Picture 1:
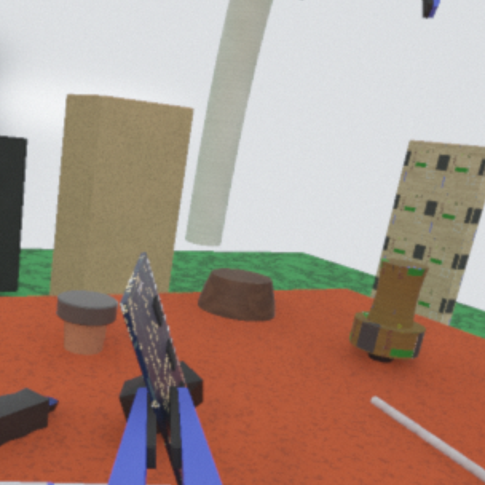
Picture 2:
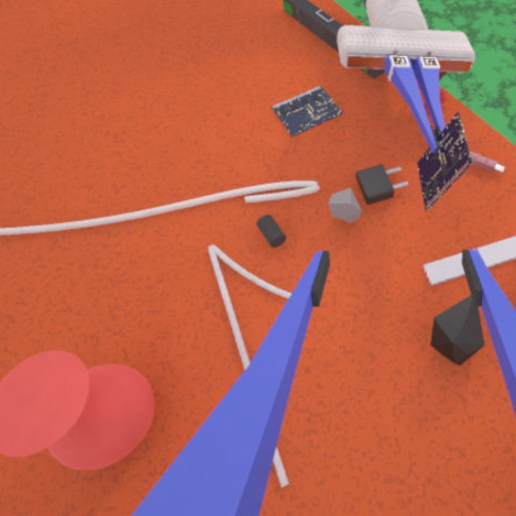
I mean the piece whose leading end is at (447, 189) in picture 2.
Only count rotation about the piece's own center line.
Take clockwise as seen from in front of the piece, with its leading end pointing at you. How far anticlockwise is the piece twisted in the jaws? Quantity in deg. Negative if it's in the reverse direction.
-15
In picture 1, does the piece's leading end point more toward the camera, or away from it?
Away
